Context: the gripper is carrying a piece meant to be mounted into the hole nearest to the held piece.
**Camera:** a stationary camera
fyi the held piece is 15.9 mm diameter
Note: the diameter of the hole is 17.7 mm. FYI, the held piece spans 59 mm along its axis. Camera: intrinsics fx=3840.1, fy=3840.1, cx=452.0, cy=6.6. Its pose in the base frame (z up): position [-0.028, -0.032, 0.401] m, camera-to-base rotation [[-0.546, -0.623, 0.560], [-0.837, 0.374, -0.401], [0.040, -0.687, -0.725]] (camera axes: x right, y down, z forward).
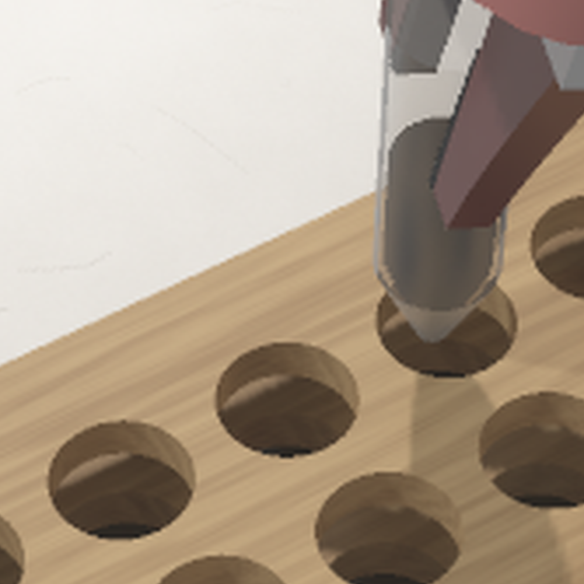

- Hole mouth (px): (446, 321)
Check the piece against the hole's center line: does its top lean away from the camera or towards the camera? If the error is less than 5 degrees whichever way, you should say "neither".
neither
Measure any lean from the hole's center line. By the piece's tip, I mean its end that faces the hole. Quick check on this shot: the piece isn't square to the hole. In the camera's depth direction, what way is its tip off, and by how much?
Away from the camera, 2°
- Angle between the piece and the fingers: 11 degrees
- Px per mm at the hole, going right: 8.0
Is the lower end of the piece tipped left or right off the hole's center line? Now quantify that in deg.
1 degree left
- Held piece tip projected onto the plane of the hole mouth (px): (431, 334)
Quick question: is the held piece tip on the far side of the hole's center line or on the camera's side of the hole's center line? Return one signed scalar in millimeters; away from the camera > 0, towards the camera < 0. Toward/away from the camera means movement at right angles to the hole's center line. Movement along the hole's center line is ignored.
-2
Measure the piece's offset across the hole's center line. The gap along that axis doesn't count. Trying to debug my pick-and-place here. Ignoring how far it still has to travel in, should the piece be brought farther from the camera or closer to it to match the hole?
Farther
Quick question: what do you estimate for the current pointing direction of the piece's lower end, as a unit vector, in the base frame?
[0.03, -0.01, -1.00]
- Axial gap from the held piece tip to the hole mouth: 1 mm
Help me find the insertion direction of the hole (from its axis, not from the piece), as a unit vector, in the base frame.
[0.00, 0.00, -1.00]
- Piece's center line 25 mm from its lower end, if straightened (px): (439, 197)
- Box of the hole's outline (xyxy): [375, 267, 517, 377]
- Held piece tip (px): (432, 329)
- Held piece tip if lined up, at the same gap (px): (446, 316)
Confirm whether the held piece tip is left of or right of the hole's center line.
Left
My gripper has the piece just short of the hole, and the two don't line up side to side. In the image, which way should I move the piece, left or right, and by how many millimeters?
Right, 2 mm
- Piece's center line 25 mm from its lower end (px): (441, 203)
